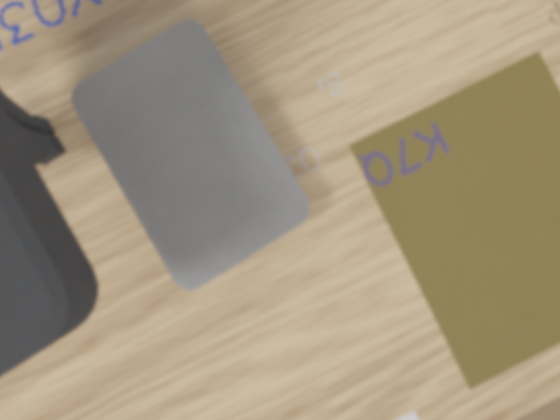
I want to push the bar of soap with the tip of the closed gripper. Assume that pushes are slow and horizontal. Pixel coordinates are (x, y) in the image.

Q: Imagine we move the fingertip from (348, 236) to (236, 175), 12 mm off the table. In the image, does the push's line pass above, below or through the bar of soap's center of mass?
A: Through it

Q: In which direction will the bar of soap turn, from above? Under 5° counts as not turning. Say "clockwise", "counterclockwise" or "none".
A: none
